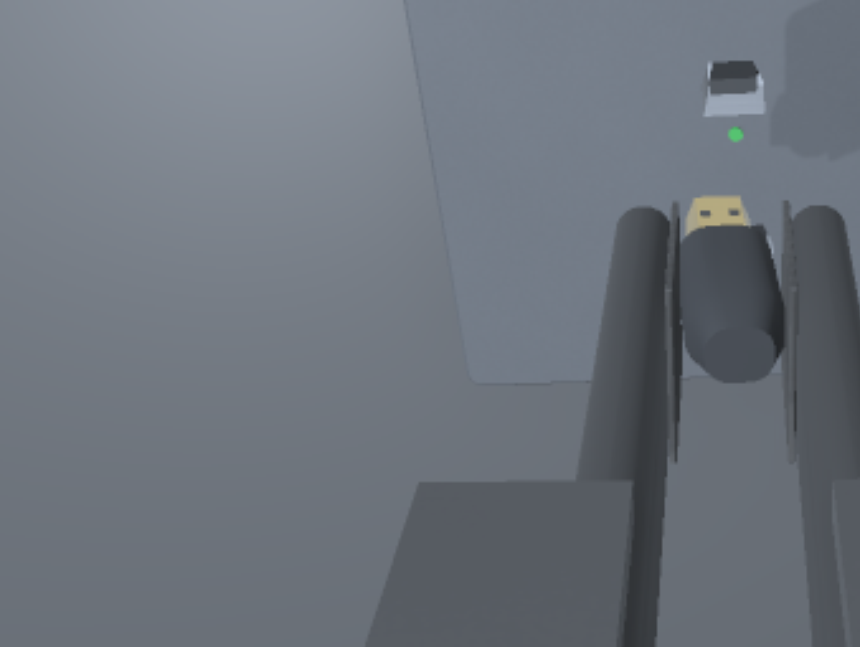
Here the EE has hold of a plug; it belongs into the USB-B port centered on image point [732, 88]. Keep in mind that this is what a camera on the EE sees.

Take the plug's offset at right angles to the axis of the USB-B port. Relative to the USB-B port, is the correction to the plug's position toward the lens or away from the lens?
Toward the lens

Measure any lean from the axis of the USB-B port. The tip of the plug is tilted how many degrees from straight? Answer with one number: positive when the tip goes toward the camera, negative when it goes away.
-3°

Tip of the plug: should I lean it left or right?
Right.
